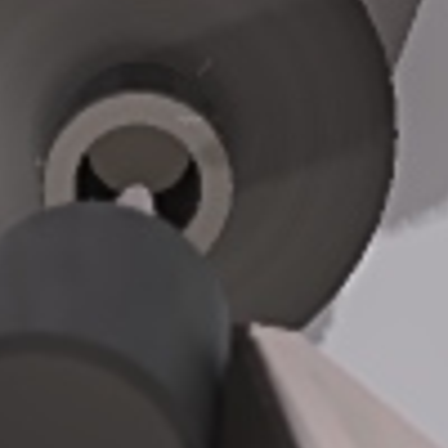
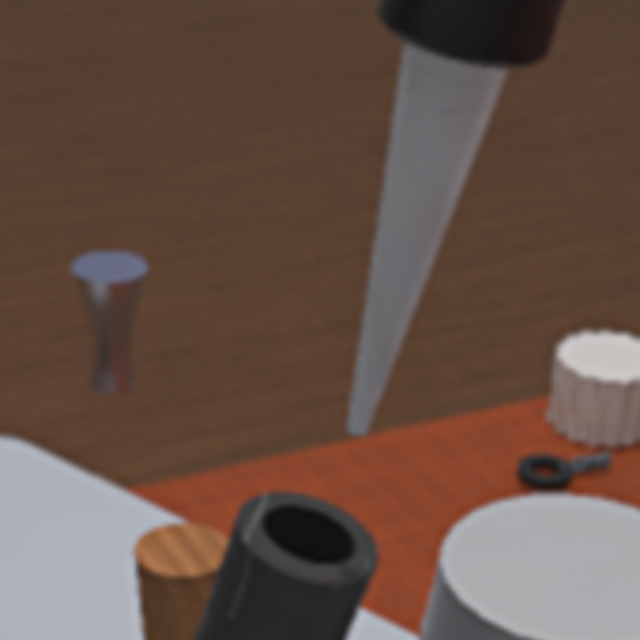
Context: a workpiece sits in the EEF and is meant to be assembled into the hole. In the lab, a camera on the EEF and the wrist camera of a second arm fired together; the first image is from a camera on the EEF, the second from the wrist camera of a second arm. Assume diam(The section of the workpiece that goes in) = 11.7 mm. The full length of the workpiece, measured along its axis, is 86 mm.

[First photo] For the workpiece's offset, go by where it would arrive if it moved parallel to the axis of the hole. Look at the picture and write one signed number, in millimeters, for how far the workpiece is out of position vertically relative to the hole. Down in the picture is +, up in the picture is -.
-1 mm

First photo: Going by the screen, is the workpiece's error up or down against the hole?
The error is up on the screen.

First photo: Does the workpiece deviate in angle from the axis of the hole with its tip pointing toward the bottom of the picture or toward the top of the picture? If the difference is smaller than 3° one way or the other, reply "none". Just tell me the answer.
Up

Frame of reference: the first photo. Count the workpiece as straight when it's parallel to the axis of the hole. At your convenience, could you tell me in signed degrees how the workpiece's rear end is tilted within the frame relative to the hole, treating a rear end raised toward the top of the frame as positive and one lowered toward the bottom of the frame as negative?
-4°

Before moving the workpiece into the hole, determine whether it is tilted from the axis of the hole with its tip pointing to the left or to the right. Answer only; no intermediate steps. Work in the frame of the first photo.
Right

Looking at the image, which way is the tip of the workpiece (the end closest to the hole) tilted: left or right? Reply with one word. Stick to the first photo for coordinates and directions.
right
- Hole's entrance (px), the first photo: (137, 187)
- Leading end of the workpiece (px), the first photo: (137, 197)
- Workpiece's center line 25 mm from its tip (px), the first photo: (118, 257)
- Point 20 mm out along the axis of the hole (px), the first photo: (136, 212)
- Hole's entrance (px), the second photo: (309, 534)
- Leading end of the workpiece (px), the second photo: (356, 430)
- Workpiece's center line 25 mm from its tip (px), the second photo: (406, 242)
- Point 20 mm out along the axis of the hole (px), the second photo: (358, 405)
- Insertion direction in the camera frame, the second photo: [-0.29, 0.75, 0.59]
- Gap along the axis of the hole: 16 mm
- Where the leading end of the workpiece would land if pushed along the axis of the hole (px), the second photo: (316, 535)
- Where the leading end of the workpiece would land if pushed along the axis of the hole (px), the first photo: (138, 178)
